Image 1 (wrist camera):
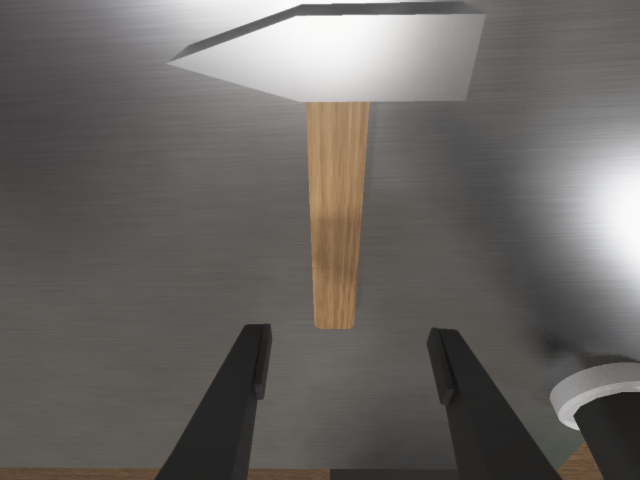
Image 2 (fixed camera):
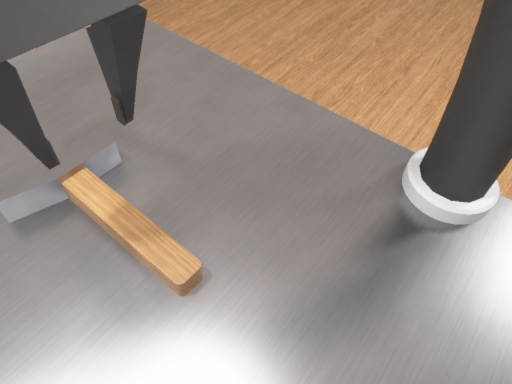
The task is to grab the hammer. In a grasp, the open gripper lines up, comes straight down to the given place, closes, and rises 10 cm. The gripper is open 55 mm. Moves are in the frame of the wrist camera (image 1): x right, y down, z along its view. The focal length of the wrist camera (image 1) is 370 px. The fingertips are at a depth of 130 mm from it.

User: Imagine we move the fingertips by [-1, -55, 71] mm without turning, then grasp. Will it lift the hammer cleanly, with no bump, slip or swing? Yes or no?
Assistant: No
